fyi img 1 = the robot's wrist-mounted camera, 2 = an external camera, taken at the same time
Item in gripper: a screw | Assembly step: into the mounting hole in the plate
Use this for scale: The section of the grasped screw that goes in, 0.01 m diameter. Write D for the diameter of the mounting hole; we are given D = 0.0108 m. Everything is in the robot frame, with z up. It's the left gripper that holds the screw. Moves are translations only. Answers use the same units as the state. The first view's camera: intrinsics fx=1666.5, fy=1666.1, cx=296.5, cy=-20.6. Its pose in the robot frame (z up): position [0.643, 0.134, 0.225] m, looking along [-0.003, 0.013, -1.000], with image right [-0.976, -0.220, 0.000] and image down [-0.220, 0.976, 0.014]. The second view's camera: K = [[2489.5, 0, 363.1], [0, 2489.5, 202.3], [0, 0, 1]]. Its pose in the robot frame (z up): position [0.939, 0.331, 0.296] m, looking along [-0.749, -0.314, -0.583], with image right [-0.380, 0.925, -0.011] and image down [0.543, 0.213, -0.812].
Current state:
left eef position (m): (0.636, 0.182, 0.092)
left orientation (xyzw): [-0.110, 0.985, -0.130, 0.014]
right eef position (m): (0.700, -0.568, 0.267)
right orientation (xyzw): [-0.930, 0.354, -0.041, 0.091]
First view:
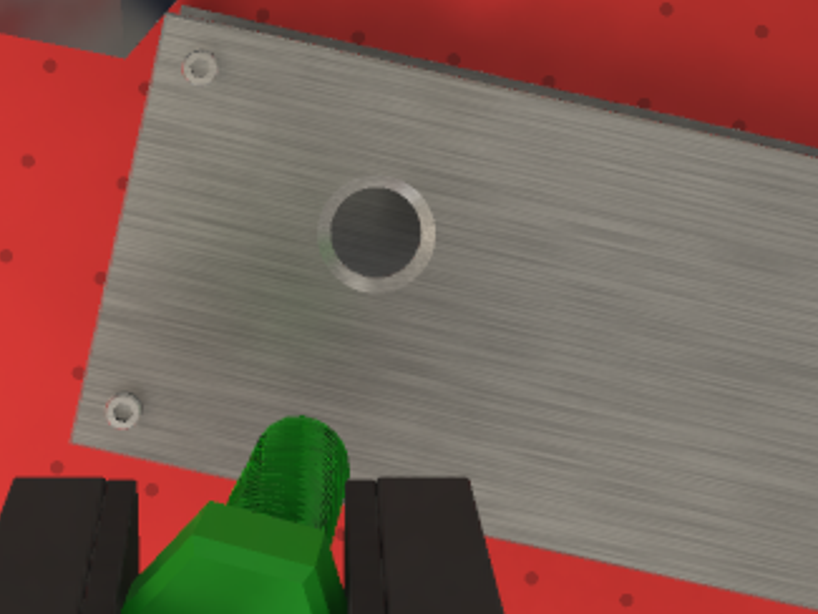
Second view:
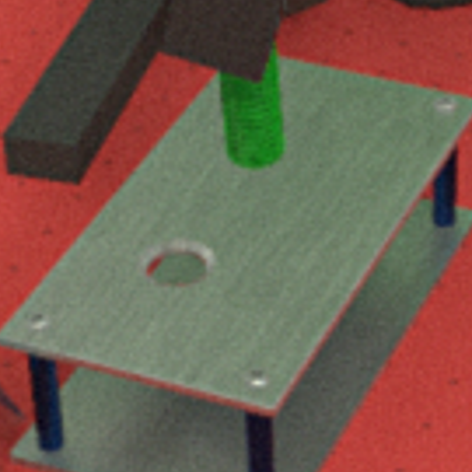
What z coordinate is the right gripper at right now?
0.267 m
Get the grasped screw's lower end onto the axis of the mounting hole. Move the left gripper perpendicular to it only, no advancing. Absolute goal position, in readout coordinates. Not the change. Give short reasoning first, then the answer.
Now at (0.636, 0.182, 0.092)
Move by (-0.005, -0.019, 0.000)
x: 0.636 - 0.005 = 0.631
y: 0.182 - 0.019 = 0.163
z: 0.092 + 0.000 = 0.092
Final answer: (0.631, 0.163, 0.092)
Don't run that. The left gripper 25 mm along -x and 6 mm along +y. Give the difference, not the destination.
(-0.025, 0.006, 0.000)
